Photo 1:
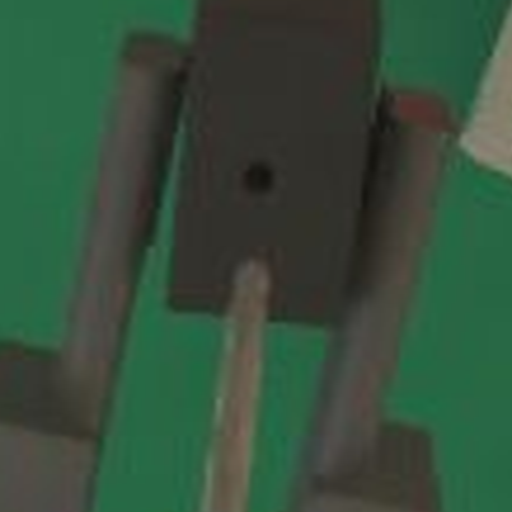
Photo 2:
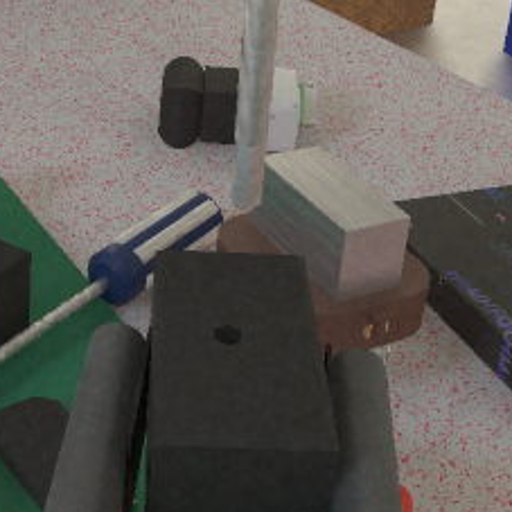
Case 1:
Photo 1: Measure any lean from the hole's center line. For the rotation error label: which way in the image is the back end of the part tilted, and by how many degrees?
Left, 2°
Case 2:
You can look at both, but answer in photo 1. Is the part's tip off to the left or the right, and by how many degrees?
The right, 2°
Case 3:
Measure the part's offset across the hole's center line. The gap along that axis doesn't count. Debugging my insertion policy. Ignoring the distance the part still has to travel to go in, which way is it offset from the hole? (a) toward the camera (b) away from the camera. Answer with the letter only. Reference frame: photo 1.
b
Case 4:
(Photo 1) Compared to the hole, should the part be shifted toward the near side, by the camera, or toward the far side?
Toward the near side, 3 mm.
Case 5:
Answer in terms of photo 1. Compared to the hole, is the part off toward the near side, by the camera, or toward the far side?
Toward the far side, 3 mm.
